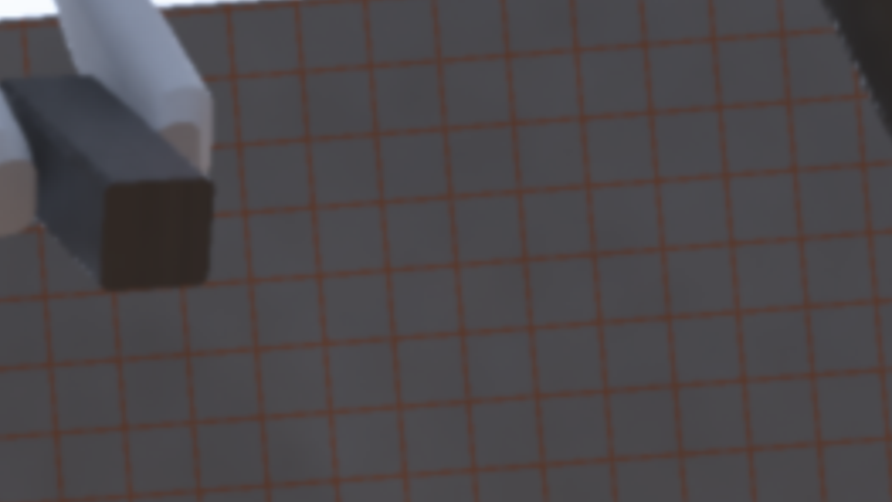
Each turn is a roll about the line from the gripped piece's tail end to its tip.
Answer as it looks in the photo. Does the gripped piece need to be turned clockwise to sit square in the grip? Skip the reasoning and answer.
No
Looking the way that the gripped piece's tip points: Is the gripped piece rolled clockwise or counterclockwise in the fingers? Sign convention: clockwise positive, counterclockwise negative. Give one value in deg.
-10
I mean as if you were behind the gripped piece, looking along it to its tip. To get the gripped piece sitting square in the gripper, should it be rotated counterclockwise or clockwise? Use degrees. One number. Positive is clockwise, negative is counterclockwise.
10
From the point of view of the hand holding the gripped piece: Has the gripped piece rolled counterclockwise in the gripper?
Yes
